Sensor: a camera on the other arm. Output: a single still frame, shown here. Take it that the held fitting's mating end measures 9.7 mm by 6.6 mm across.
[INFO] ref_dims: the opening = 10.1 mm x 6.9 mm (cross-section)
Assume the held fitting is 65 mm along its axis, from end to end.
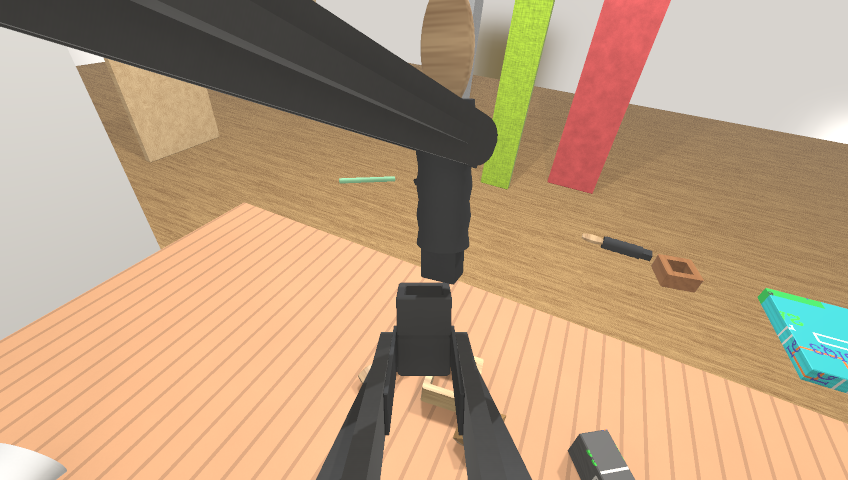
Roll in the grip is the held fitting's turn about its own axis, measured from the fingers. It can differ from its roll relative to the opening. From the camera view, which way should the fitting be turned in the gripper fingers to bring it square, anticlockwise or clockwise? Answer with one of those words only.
clockwise
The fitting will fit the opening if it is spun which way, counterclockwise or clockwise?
counterclockwise
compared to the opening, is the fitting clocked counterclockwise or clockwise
clockwise
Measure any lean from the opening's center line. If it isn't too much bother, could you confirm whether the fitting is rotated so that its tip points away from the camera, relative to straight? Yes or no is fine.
Yes
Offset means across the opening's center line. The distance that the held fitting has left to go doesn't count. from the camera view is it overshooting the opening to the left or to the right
to the right
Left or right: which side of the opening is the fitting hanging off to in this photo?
right
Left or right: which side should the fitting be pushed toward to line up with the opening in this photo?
left
